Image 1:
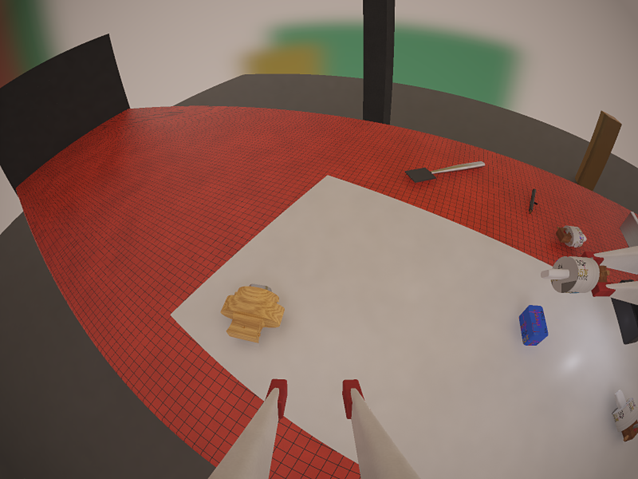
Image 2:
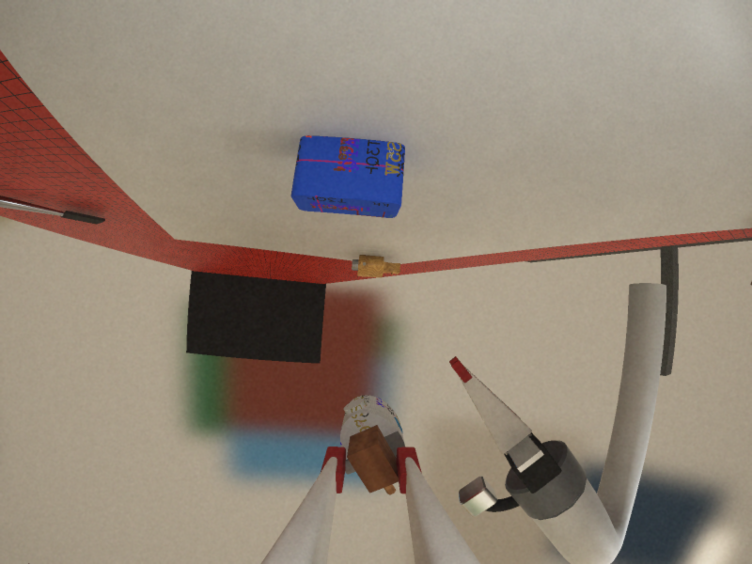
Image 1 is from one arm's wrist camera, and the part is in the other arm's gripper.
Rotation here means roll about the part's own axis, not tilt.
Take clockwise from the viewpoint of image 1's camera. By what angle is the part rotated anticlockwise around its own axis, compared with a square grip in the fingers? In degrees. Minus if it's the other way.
-27
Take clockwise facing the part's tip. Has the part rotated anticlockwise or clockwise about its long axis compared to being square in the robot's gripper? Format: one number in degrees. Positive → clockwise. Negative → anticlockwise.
27
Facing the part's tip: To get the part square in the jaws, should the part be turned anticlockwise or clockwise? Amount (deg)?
Anticlockwise, 27°
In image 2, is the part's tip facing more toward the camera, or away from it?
Away
